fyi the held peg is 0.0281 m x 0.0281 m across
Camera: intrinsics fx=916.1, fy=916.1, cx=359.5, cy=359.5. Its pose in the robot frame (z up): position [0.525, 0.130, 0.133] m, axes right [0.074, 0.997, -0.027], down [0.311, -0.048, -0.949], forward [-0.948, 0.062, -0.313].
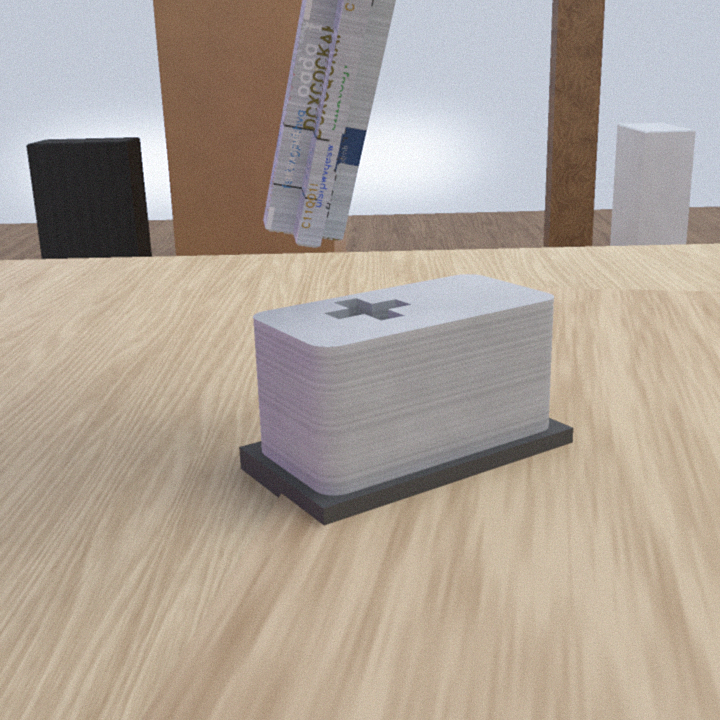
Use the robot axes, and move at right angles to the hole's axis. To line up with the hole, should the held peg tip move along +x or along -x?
+x

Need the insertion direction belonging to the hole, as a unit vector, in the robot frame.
[0.00, 0.00, -1.00]

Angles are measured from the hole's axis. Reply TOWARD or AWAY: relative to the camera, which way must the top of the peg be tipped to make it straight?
AWAY

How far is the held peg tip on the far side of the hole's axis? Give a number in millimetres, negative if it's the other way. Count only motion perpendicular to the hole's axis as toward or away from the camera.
33.4

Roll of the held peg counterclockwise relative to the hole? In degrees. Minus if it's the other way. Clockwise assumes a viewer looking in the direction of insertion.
-22

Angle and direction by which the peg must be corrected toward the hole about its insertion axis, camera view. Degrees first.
22° counterclockwise

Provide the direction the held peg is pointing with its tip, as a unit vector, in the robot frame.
[-0.18, -0.23, -0.96]

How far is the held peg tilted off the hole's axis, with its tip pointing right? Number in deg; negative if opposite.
-14

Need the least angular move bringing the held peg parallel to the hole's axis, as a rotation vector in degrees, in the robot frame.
[13, -10, 0]

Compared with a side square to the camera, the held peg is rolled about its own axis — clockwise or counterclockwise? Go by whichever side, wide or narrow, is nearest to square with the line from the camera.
counterclockwise

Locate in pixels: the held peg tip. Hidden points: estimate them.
(302, 232)

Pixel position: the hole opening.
(368, 308)

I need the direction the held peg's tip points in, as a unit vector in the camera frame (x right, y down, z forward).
[-0.21, 0.86, 0.45]

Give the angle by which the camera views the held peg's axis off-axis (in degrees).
70

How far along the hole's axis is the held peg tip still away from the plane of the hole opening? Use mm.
20.1 mm

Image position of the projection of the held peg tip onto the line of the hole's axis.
(366, 249)

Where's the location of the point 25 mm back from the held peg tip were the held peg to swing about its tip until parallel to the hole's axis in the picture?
(299, 161)

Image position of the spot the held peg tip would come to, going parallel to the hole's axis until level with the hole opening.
(305, 287)
